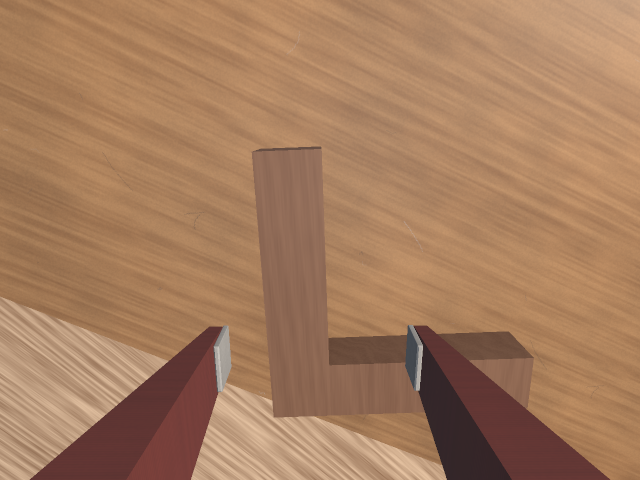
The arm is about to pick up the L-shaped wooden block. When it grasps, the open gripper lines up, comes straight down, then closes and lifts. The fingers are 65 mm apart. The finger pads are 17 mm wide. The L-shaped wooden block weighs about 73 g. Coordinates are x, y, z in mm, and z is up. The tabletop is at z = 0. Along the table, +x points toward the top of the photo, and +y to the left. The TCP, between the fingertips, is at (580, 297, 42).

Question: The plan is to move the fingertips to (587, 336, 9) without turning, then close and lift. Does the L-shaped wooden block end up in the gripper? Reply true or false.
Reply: false
